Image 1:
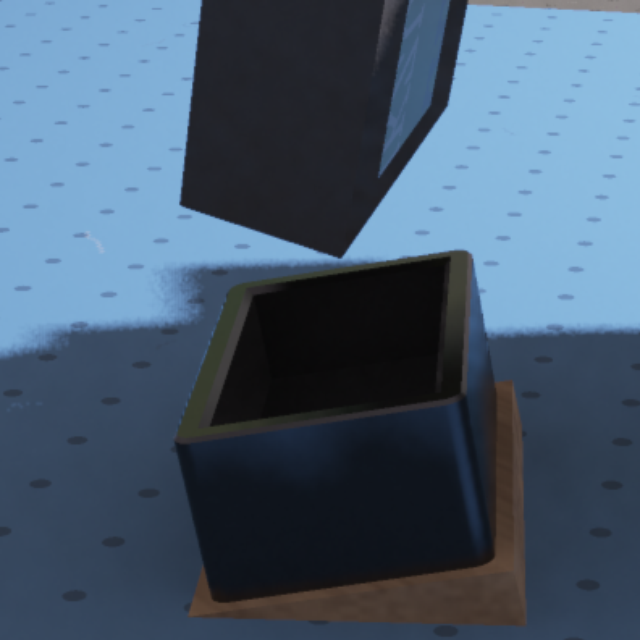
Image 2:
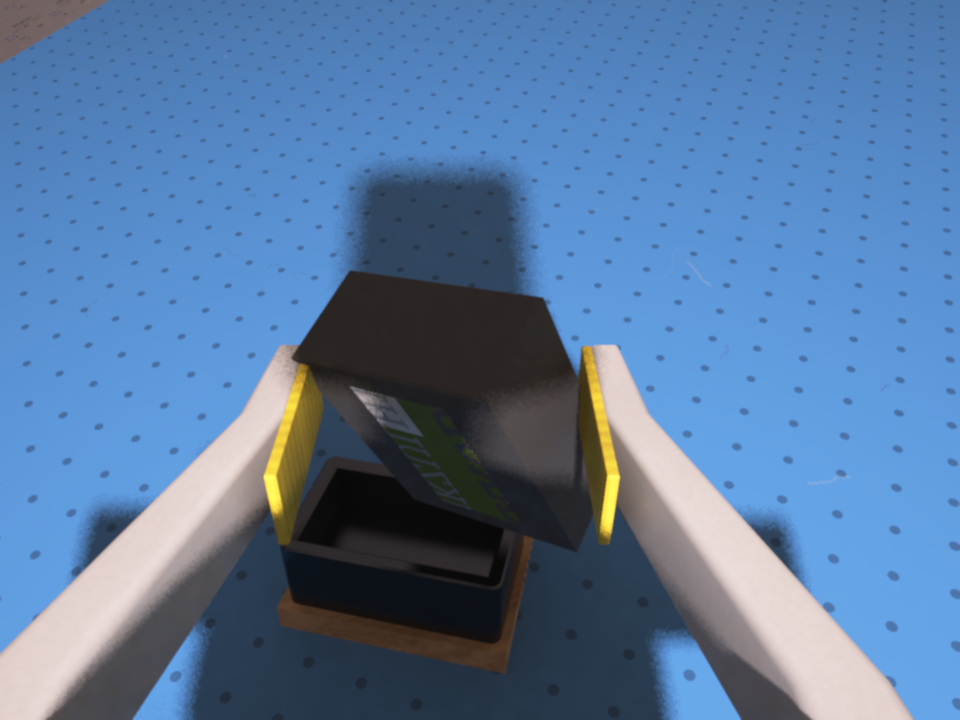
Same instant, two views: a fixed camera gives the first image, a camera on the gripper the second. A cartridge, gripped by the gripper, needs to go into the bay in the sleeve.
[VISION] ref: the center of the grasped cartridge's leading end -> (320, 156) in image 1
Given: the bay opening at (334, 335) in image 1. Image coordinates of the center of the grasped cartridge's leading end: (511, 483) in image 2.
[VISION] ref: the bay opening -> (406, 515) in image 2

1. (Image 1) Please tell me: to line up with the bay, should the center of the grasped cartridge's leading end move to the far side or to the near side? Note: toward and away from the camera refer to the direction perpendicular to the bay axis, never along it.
Near side

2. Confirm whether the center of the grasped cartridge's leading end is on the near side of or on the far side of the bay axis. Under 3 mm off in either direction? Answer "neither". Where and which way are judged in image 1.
Far side

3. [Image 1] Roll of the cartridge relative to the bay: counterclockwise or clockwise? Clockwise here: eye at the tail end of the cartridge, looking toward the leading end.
Clockwise

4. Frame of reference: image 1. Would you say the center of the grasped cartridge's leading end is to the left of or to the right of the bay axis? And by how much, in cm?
0.2 cm right

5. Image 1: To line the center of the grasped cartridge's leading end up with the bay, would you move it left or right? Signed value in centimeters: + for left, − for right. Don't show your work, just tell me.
0.2

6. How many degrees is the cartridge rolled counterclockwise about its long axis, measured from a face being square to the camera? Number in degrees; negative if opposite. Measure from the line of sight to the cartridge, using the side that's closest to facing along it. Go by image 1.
-16

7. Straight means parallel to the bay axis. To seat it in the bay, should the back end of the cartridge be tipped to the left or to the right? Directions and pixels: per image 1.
left

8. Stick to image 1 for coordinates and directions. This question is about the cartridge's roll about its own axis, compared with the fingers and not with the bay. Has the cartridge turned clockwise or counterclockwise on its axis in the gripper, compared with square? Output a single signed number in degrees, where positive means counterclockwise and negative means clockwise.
-27

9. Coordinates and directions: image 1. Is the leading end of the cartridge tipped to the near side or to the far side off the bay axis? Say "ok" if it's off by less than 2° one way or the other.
Far side
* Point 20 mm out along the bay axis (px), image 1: (295, 141)
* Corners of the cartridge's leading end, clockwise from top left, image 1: (304, 66), (442, 109), (338, 258), (184, 207)
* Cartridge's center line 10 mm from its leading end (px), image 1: (333, 74)
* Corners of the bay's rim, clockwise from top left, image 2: (337, 465), (510, 494), (488, 574), (296, 537)
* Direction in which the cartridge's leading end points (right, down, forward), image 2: [0.34, 0.57, 0.74]
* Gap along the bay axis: 1.3 cm
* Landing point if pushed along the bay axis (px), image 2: (509, 531)
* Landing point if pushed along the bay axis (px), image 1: (343, 269)

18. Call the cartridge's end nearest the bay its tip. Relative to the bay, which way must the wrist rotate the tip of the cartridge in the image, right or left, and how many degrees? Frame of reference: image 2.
Left, 20 degrees

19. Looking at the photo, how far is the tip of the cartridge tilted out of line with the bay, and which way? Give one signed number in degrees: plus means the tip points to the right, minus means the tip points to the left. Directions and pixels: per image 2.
20°
